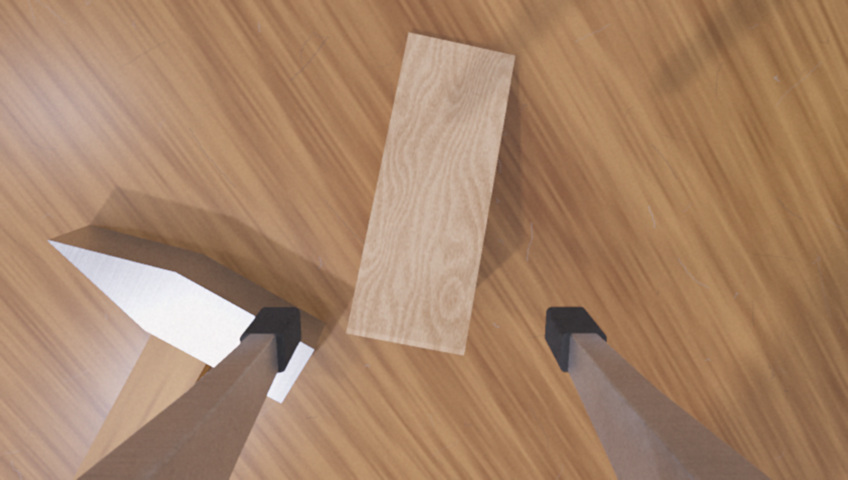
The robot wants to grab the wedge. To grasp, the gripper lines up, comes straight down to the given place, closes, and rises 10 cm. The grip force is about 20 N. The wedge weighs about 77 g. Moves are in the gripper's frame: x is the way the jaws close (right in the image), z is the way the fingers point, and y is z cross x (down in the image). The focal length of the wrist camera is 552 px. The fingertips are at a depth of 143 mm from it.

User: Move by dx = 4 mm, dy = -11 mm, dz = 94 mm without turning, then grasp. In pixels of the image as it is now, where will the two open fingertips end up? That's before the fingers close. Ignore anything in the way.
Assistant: (357, 214) and (507, 214)

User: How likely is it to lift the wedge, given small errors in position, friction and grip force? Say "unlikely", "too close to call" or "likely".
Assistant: likely

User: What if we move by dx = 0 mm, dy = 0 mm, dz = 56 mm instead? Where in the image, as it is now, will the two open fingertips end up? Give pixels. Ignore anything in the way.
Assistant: (334, 263) and (511, 263)

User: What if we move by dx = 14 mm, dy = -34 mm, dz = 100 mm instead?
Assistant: (381, 155) and (531, 155)
